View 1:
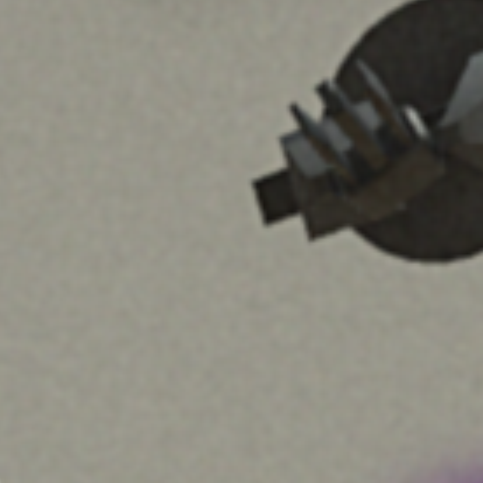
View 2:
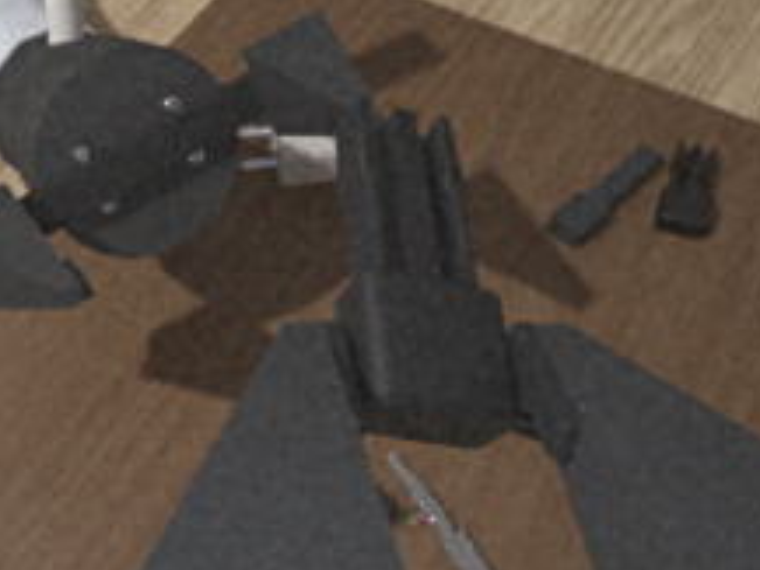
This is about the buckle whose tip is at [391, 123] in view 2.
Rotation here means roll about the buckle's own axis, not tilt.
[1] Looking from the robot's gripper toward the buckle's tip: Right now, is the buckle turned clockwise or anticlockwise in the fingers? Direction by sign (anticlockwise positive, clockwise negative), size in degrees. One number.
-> -18
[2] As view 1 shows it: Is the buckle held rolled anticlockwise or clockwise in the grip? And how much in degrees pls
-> 18° anticlockwise
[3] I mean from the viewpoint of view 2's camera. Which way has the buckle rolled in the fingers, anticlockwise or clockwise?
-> Clockwise
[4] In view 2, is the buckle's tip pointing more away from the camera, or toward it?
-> Away
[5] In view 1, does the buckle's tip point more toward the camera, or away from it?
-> Toward
